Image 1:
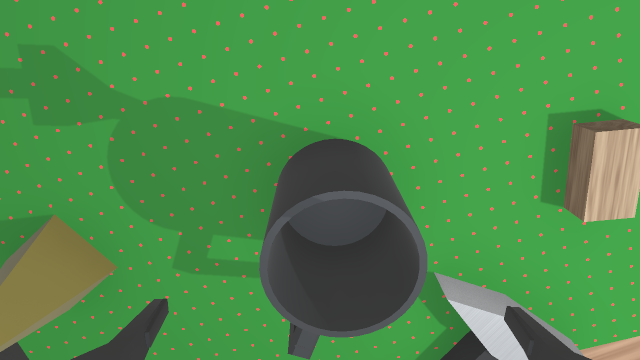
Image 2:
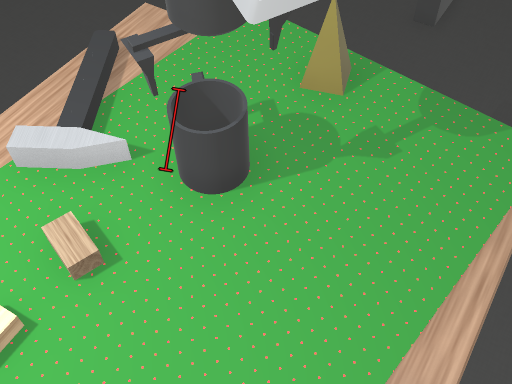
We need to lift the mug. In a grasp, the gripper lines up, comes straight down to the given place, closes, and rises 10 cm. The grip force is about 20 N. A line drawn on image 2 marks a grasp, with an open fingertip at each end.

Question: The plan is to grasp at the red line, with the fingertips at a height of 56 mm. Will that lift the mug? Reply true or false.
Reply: false
